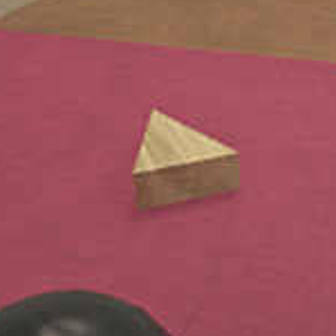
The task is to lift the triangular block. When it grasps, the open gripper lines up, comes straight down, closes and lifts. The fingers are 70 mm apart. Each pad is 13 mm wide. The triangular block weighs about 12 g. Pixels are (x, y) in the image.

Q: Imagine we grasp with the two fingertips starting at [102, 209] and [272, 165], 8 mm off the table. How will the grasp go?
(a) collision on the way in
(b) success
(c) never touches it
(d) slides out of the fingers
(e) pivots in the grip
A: b
